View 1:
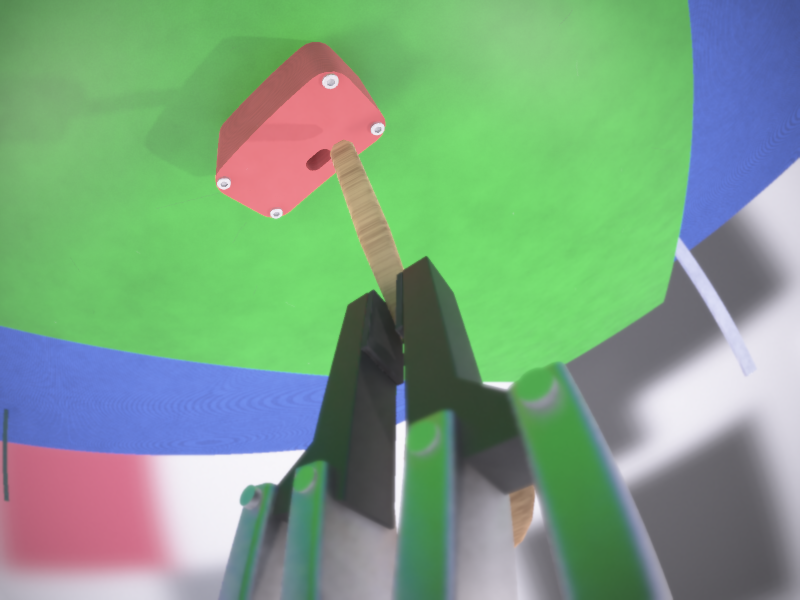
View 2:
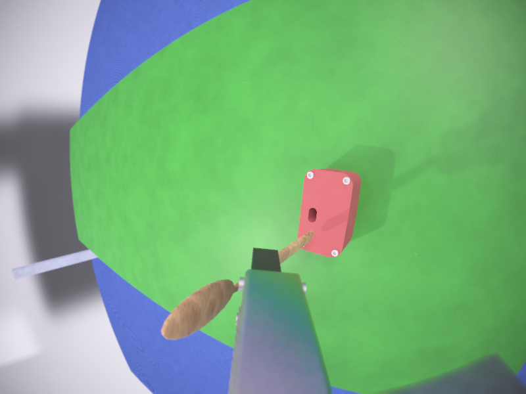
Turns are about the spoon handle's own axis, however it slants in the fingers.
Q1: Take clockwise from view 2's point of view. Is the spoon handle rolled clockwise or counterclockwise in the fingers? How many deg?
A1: Clockwise, 10°

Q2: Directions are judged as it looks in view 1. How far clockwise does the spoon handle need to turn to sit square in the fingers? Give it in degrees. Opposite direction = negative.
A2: -10
